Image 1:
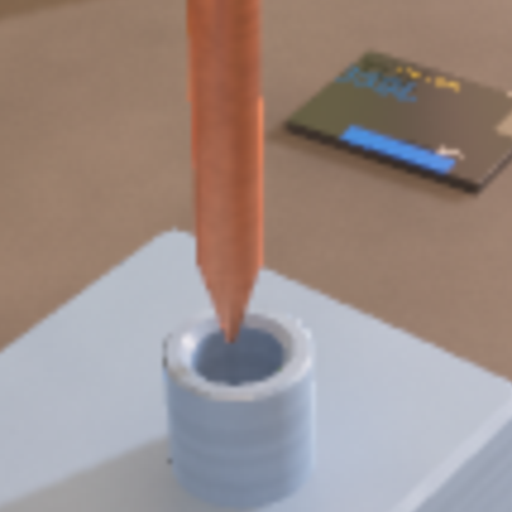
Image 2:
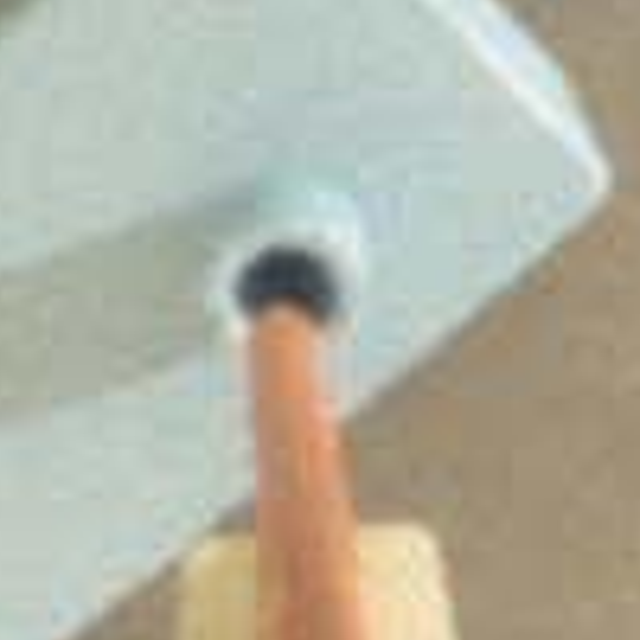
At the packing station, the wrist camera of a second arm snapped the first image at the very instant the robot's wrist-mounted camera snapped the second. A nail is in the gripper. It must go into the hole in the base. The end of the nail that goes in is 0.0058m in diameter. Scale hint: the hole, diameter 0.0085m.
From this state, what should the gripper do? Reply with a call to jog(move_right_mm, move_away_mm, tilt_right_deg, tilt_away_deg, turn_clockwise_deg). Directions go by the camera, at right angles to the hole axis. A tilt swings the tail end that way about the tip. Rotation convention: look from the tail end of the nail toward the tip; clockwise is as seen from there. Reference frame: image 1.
jog(0.5, 0.2, -2, -1, 0)

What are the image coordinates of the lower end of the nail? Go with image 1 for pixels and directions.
(231, 339)

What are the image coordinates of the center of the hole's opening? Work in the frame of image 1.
(237, 348)

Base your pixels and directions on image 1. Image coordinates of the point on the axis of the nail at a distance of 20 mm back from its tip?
(227, 145)

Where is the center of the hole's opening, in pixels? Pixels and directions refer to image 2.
(283, 300)

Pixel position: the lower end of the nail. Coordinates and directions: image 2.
(277, 306)

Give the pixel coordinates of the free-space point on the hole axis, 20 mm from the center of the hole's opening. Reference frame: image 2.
(286, 398)

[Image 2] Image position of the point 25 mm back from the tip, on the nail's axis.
(292, 431)

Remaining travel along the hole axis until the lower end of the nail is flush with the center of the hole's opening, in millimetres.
1.2 mm

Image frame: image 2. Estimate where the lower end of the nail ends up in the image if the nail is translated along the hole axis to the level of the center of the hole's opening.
(276, 301)

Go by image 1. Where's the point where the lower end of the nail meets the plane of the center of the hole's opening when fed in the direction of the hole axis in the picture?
(231, 349)
